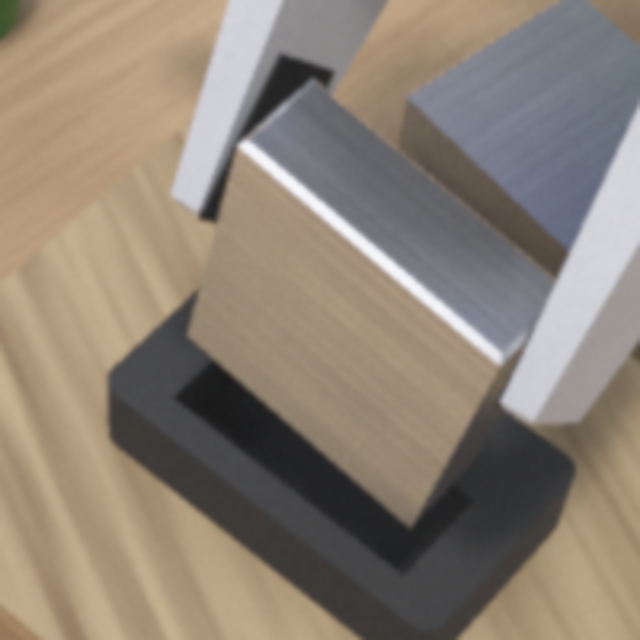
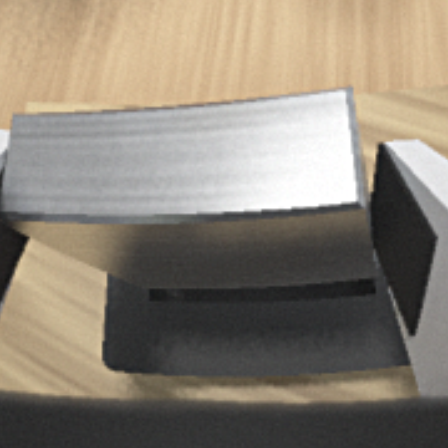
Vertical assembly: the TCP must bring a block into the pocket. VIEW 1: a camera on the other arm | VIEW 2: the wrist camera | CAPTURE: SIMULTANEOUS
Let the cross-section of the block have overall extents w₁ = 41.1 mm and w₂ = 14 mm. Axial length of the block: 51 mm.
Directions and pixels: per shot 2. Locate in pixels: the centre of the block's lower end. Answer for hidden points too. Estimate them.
(257, 250)
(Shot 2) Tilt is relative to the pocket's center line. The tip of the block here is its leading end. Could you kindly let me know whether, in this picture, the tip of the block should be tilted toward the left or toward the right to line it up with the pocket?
The tip should be tilted toward the left.
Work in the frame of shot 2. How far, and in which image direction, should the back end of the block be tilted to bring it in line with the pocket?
8° to the right
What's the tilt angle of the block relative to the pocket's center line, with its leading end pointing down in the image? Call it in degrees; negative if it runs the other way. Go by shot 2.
0
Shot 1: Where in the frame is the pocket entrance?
(322, 448)
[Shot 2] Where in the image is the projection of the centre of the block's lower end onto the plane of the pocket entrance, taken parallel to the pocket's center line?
(261, 263)
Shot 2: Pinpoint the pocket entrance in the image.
(261, 262)
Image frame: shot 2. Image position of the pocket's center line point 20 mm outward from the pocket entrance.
(255, 242)
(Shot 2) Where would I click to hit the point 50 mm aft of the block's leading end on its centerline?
(168, 164)
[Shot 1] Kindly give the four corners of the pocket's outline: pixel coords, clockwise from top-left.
(172, 397), (245, 328), (474, 500), (403, 576)
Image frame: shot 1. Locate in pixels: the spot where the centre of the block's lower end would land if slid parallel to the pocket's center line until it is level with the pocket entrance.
(322, 448)
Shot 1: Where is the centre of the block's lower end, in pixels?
(328, 400)
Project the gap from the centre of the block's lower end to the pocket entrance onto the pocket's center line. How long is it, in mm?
13.3 mm
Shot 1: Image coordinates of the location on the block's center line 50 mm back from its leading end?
(403, 220)
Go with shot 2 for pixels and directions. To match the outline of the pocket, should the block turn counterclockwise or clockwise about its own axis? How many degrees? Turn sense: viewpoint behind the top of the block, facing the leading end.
0 degrees
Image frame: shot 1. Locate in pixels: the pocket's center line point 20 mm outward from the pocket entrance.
(332, 376)
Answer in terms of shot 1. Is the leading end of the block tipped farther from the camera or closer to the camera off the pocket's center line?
farther
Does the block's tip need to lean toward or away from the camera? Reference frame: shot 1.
It needs to lean toward the camera.
